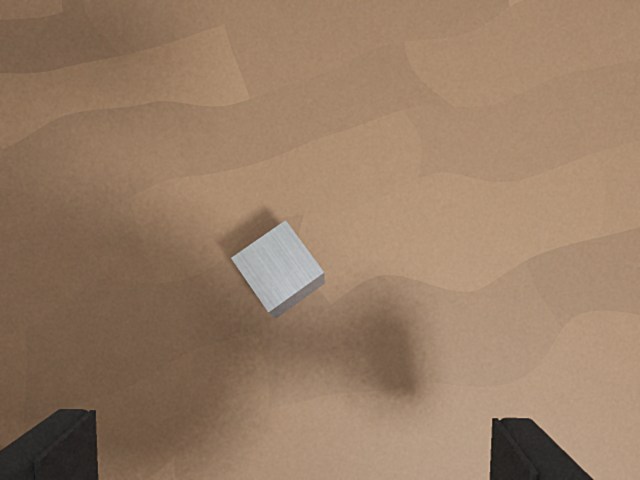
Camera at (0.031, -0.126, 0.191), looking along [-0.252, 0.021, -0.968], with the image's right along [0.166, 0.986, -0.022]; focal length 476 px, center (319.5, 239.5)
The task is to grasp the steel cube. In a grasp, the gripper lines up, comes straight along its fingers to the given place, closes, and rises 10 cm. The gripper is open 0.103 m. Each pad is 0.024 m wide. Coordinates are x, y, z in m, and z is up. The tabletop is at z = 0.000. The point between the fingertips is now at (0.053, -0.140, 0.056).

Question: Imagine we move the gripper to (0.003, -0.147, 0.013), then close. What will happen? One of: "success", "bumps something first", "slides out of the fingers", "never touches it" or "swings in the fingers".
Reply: success

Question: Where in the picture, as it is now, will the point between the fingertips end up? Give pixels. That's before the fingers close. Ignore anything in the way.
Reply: (260, 296)

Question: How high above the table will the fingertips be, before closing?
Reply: 0.013 m
